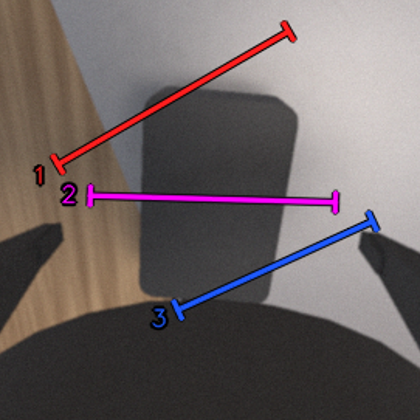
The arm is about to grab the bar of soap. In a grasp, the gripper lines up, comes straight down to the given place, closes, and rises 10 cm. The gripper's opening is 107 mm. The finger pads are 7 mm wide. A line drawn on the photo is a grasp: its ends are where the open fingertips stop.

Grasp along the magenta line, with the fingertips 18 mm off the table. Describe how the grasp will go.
It's held firmly, and lifts cleanly.
